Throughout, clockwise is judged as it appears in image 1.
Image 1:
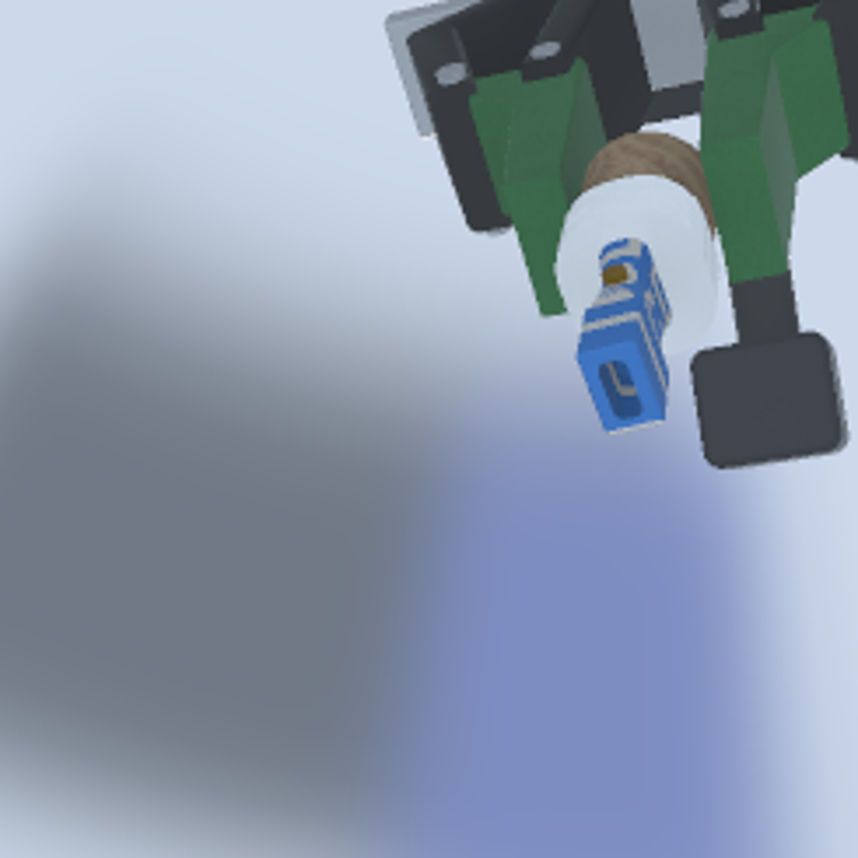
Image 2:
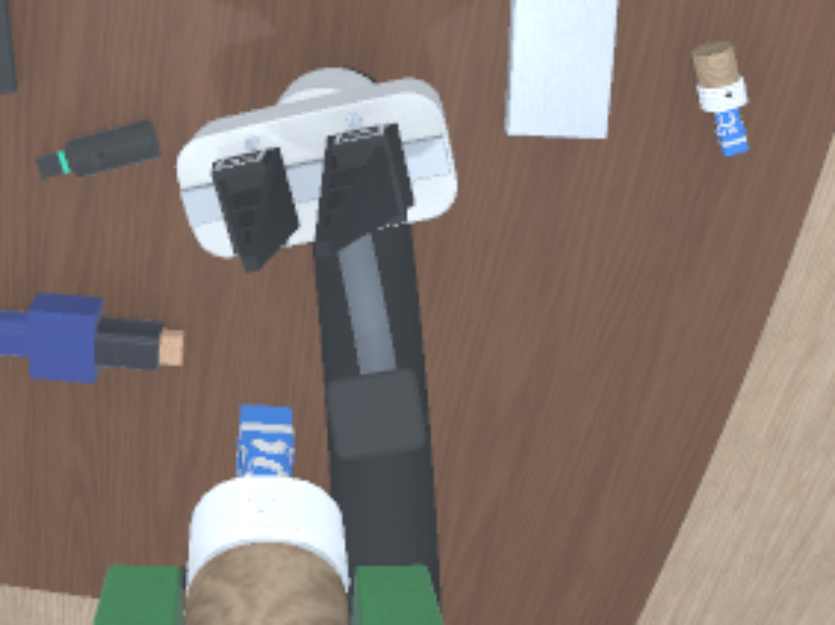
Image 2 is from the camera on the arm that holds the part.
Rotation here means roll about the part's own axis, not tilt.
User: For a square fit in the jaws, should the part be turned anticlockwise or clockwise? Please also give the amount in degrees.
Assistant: clockwise, 5°
